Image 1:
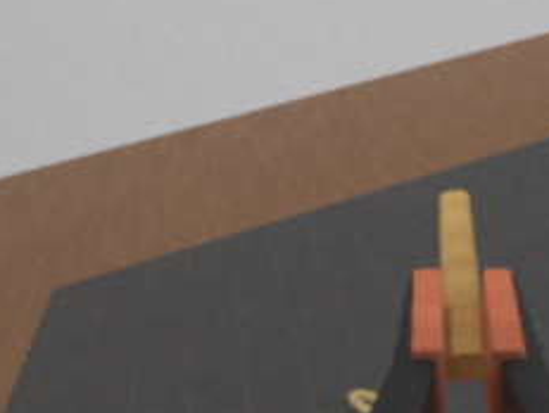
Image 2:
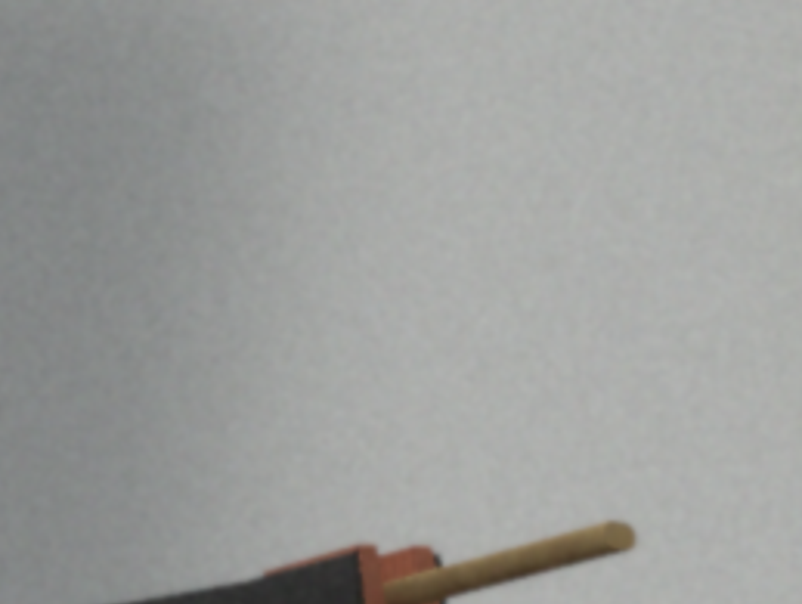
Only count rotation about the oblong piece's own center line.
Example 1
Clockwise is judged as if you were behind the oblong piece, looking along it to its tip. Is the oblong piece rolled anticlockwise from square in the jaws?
yes
